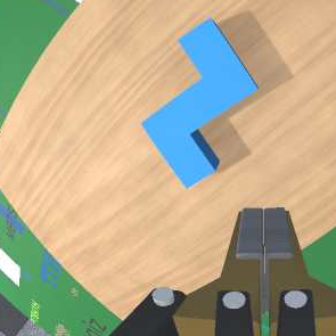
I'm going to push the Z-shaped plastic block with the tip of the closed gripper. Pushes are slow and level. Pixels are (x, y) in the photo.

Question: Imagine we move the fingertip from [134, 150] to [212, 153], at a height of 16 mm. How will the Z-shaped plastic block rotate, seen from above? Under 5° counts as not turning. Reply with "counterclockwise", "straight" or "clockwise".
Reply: counterclockwise
